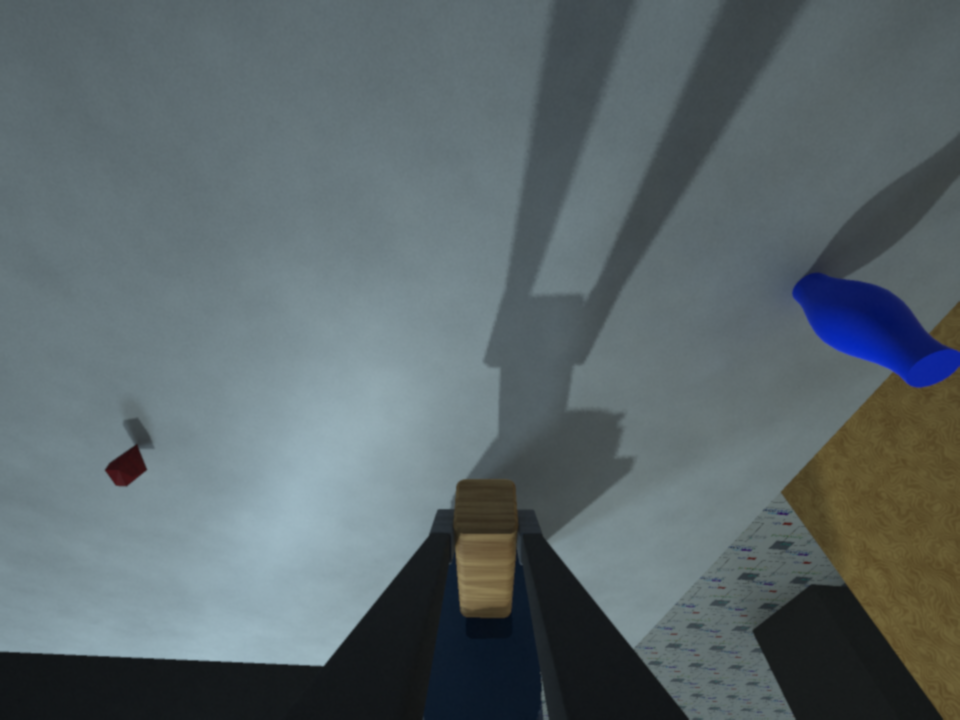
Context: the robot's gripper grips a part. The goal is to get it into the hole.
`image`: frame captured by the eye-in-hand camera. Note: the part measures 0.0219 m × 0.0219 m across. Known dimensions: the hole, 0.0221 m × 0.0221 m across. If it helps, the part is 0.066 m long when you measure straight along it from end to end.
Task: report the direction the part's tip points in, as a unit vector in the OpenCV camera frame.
[0.01, 0.81, 0.59]
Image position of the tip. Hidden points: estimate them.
(485, 591)
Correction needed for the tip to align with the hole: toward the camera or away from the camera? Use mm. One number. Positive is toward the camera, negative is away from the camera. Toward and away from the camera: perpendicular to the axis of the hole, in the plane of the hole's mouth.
0
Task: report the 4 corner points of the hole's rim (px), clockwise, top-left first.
(465, 588), (510, 587), (513, 638), (465, 639)
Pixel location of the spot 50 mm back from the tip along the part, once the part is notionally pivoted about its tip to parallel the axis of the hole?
(483, 527)
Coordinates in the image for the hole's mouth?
(488, 612)
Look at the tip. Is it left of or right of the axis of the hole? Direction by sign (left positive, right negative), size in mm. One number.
1
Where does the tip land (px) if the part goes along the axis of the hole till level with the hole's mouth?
(486, 612)
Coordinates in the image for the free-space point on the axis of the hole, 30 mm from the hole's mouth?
(487, 581)
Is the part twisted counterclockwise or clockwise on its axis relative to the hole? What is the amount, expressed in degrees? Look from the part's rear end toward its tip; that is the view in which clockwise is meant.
Clockwise, 1°
